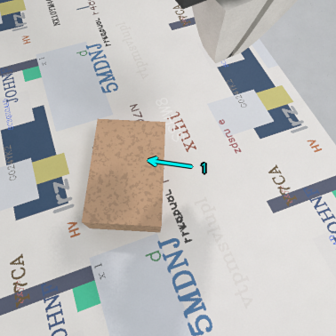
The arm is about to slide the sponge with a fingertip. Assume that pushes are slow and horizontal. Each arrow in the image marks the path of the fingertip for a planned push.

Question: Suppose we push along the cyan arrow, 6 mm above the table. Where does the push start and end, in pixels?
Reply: From (191, 166) to (148, 160)

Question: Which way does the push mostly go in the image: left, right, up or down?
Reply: left

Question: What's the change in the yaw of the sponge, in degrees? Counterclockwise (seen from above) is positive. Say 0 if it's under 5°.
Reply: 26
